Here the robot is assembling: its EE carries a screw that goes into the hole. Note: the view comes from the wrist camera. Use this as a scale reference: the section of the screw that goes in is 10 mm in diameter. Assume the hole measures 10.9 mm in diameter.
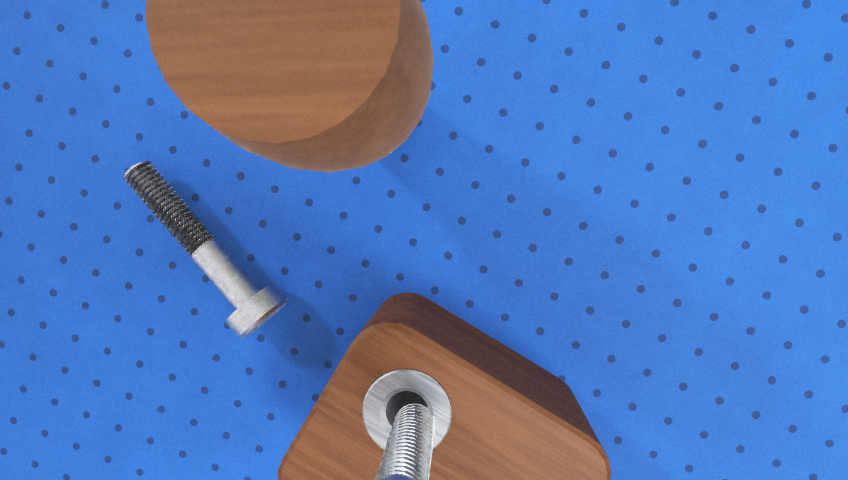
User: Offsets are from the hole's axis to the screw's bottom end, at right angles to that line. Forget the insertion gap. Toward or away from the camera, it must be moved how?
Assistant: Away from the camera
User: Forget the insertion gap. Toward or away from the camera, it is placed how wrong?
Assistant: Too much toward the camera
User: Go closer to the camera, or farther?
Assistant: Farther.
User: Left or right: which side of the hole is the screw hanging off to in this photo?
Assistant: right
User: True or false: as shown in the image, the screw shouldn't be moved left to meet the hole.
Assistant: False
